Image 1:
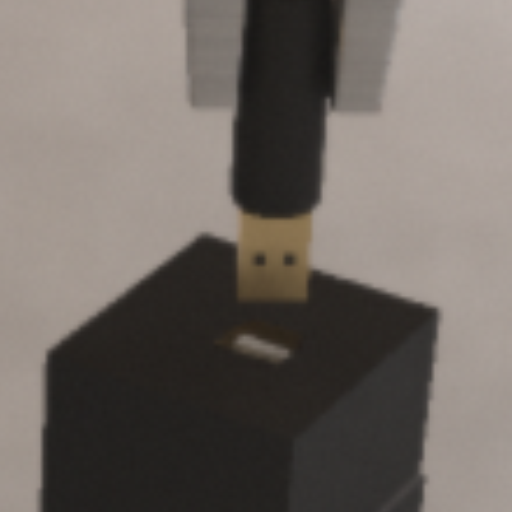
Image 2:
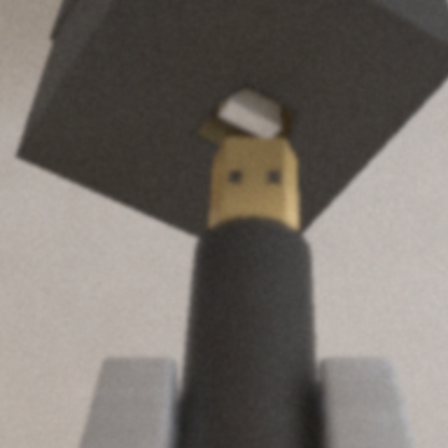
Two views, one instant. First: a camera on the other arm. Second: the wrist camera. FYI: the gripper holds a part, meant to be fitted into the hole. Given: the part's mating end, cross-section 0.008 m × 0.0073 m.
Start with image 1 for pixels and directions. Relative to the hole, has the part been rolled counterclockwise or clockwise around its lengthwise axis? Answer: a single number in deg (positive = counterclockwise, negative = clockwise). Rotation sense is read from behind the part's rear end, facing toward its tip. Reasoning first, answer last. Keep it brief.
Across its tip, its midline runs from (236, 284) to (304, 285)
Matched to the hole, that would run from (240, 275) to (300, 294)
So it's rolled about 33° counterclockwise
Final answer: 33
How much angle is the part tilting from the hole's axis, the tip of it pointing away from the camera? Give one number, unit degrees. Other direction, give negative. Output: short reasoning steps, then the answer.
If it were straight, the part would be seen about 61° from end-on
It's seen about 59° from end-on
Its rear end leans 61 - 59 = 2° closer to the camera, so its tip points farther from the camera
Final answer: 2
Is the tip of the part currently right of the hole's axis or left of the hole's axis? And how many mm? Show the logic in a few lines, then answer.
Tip at (270, 284), hole at (262, 340)
Gap along the axis ≈ 7.1 mm
Pushed straight in, it lands at (266, 337)
Its miss has a component of 3.3 px right
Scale that way ≈ 8.46 px/mm
Offset = 3.3 / 8.46 = 0.4 mm
Final answer: 0.4 mm right
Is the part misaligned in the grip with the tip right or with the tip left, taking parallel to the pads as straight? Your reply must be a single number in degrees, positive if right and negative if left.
1
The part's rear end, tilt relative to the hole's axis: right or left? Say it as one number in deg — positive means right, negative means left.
-1
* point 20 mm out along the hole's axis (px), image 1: (274, 190)
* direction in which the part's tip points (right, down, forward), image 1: [0.01, 0.83, 0.56]
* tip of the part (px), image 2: (255, 163)
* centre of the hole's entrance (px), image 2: (250, 125)
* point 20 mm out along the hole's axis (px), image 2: (250, 266)
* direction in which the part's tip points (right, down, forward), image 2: [0.02, -0.61, 0.79]
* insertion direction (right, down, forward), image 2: [0.00, -0.58, 0.81]
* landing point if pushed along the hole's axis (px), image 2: (254, 119)
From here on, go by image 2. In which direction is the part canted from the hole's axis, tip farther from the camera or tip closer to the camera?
closer
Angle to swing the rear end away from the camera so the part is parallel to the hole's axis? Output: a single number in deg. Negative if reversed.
-2
